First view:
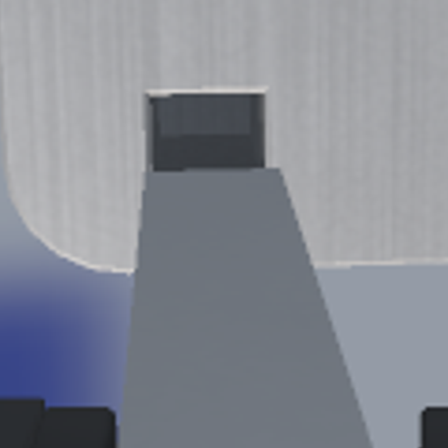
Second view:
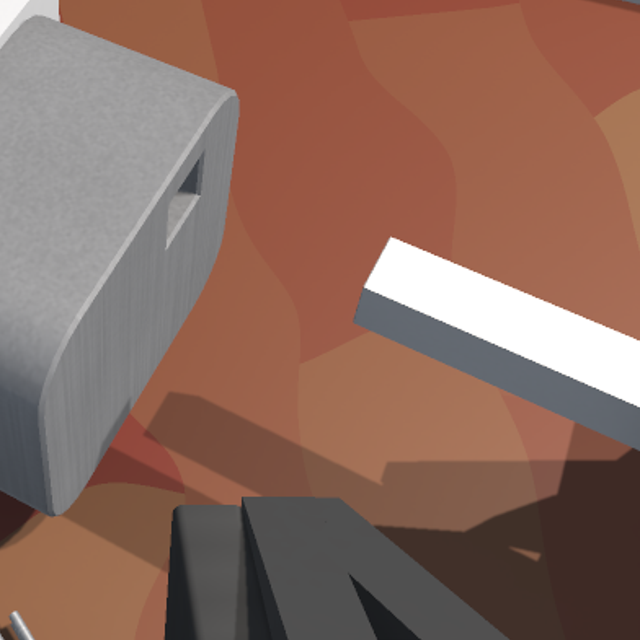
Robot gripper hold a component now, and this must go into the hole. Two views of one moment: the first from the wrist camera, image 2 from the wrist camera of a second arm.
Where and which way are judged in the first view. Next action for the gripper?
It's lined up and straight, so guide it straight in.
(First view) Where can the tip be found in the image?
(214, 234)
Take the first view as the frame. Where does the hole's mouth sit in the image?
(208, 150)
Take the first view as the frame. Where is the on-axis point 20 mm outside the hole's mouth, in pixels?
(214, 218)
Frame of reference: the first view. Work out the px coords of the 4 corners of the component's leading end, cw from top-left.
(144, 171), (280, 167), (281, 295), (148, 300)
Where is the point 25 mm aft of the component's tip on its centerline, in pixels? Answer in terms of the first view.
(231, 399)
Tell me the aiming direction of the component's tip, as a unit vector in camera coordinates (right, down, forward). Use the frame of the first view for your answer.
[-0.12, -0.22, 0.97]
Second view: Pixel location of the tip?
(370, 280)
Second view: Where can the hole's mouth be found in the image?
(185, 200)
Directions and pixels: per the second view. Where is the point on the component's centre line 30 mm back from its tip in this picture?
(622, 388)
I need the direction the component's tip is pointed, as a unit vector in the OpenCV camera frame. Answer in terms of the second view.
[-0.86, -0.40, 0.32]
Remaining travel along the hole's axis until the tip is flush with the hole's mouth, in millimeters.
24.8 mm
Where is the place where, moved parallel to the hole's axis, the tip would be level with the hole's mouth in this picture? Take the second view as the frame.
(185, 201)
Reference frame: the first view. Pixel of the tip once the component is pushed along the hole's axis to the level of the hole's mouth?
(207, 146)
